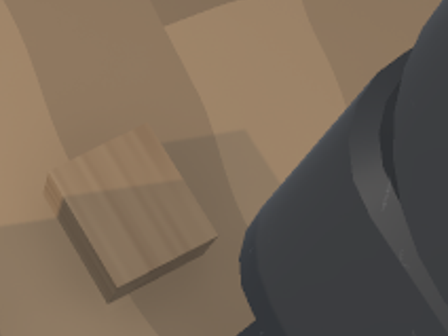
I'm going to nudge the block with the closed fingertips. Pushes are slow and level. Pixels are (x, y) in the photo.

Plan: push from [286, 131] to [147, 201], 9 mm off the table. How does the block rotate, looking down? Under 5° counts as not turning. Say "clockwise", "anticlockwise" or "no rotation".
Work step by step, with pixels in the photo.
In the photo, it goes mostly left.
The center of mass is at [127, 214].
The push's line passes through the center of mass.
Pushing left, through the center of mass, slides it with almost no turn.
Answer: no rotation
